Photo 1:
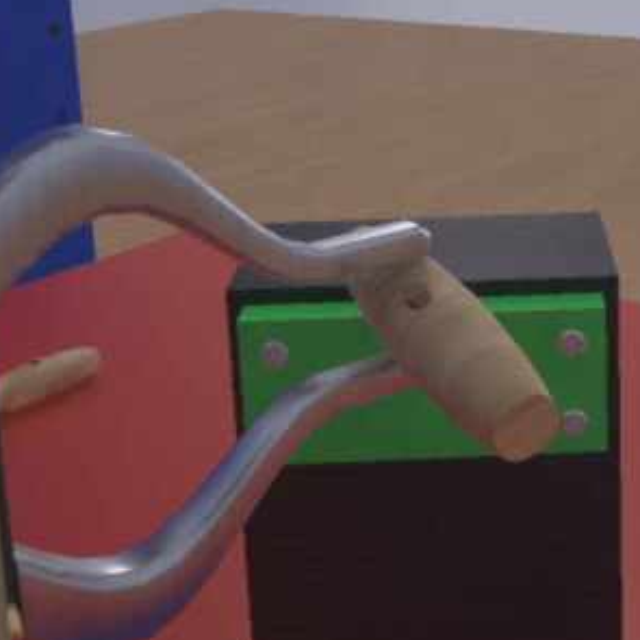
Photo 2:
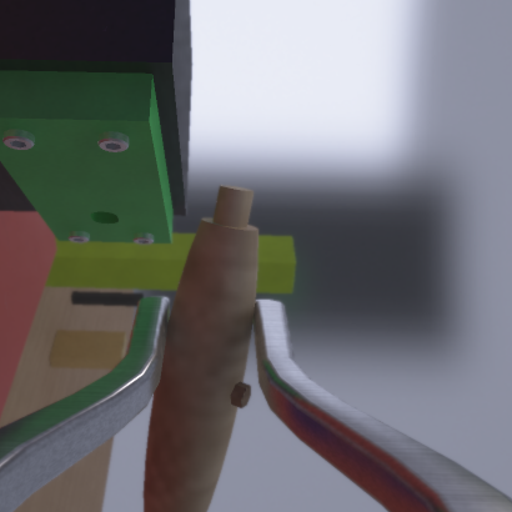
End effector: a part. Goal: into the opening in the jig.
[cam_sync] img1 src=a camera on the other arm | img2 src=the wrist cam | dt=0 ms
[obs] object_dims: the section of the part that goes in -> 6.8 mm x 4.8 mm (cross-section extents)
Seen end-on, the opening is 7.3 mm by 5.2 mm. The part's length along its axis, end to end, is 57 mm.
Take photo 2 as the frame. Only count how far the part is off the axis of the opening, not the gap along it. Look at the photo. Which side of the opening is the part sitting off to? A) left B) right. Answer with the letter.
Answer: B
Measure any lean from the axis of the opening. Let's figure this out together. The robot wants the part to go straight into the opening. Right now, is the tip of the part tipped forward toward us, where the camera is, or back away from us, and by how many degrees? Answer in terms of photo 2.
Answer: Forward toward us, 26 degrees.
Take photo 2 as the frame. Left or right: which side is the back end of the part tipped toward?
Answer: Left
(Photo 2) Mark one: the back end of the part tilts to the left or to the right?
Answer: left
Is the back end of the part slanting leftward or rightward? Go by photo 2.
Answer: It slants leftward.
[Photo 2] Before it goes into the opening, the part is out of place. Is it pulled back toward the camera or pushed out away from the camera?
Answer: Pulled back
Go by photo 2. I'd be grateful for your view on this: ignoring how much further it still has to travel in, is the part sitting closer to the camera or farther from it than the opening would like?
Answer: closer
